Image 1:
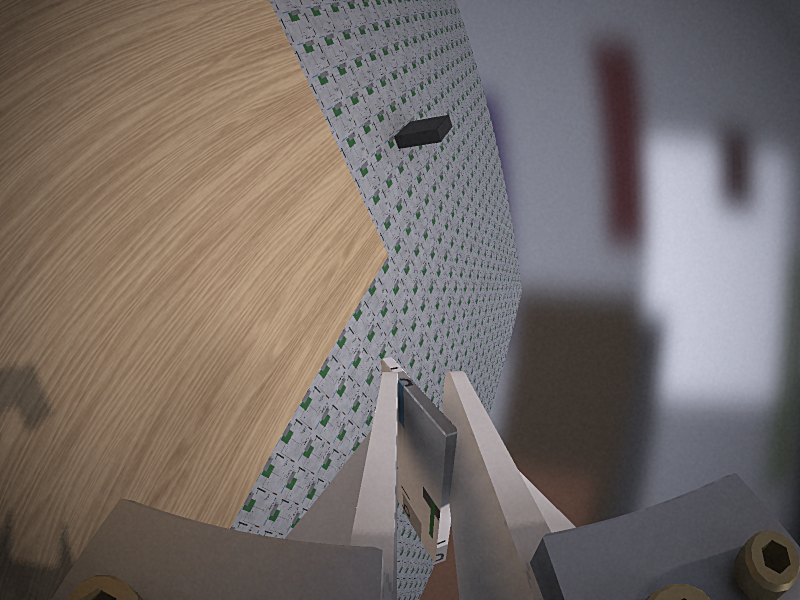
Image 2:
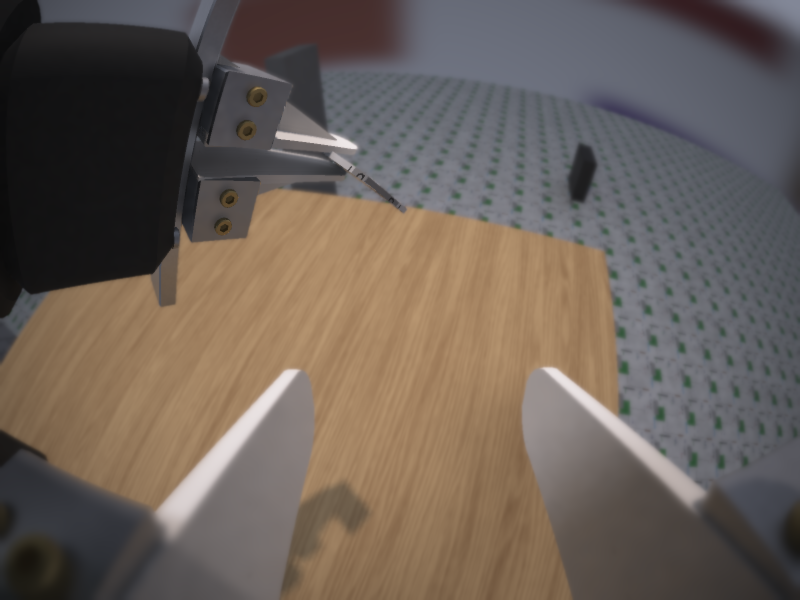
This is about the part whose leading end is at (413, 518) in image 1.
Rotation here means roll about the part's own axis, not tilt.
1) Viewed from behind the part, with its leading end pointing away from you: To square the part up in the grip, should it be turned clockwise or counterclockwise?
Clockwise
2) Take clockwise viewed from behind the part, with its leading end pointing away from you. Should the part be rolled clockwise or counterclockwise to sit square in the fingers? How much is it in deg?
Clockwise, 22 degrees
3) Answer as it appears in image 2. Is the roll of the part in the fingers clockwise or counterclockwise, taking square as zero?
Clockwise
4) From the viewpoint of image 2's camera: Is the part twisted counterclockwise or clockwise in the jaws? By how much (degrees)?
Clockwise, 22 degrees
